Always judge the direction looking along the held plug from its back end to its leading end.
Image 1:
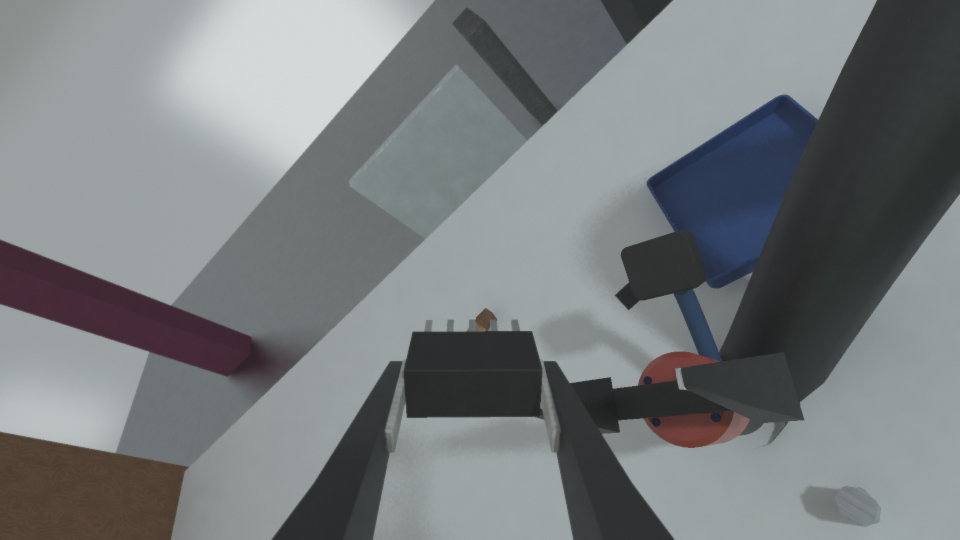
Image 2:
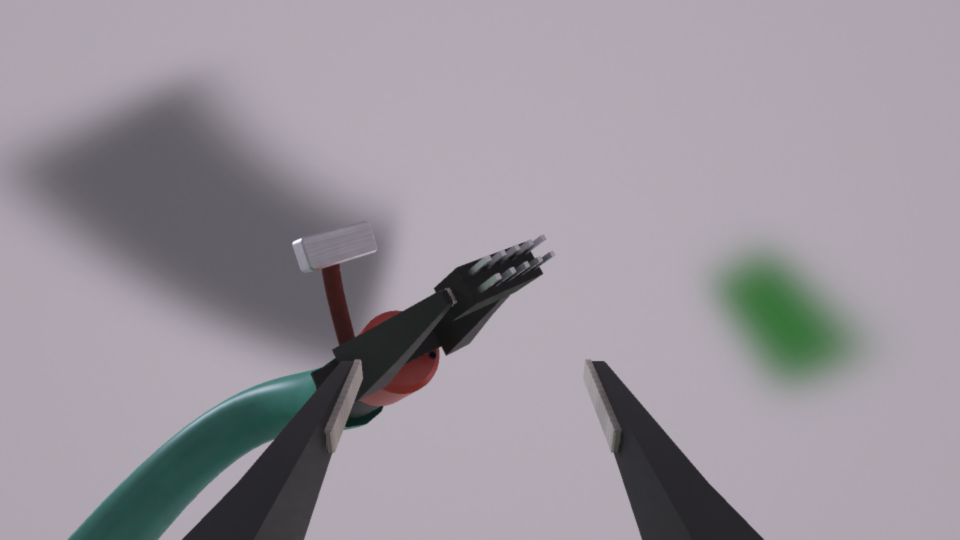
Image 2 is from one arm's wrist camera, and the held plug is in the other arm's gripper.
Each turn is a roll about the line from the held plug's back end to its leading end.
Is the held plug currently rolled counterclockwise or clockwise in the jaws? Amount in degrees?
0°
